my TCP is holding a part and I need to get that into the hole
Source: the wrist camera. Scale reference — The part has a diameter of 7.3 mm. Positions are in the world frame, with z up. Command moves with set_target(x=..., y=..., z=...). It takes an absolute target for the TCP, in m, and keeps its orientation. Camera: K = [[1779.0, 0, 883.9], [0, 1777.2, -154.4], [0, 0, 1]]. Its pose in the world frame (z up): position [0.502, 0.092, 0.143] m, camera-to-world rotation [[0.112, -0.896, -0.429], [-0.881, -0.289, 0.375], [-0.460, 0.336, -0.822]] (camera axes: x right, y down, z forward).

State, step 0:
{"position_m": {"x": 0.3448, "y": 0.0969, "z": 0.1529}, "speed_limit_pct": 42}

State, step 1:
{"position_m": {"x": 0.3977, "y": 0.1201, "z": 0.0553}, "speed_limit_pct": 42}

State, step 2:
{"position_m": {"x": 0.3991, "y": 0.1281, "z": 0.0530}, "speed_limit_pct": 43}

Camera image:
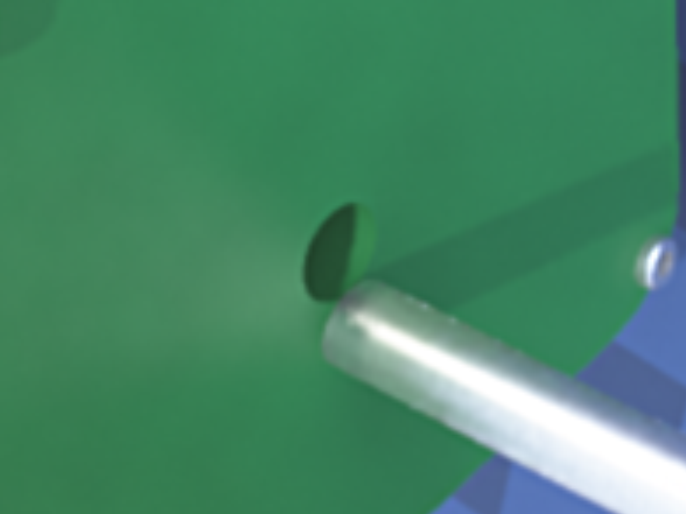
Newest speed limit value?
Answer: 43%
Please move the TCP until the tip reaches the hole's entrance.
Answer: set_target(x=0.4058, y=0.1292, z=0.0532)
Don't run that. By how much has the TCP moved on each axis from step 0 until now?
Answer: {"x": 0.0543, "y": 0.0312, "z": -0.0999}
